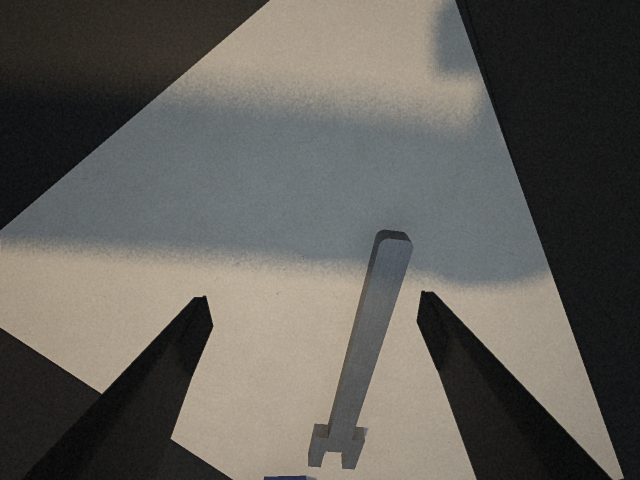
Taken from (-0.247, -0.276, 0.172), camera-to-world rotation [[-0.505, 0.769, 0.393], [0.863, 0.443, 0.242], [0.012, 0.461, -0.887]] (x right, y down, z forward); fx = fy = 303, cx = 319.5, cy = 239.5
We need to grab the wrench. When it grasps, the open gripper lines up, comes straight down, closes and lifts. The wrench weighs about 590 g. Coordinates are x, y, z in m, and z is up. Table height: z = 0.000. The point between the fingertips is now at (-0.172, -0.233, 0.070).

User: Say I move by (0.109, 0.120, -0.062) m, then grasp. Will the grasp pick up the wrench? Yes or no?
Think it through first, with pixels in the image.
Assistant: Open fingertips: (320, 403) and (426, 400)
Their height above the table: 0.008 m
Way in: clear.
The fingers overlap it by 0.005 m from their tips.
Width at the pads: 0.021 m
Once gripped, the pads press on it head-on.
Weight: about 590 g
Center of mass: (353, 384), 0.021 m horizontally from the middle of where it's gripped
The pads can hold that.
Answer: Yes

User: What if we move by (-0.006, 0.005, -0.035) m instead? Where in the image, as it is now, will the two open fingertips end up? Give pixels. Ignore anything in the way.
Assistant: (244, 262) and (412, 258)

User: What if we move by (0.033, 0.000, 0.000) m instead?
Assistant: (184, 358) and (374, 353)
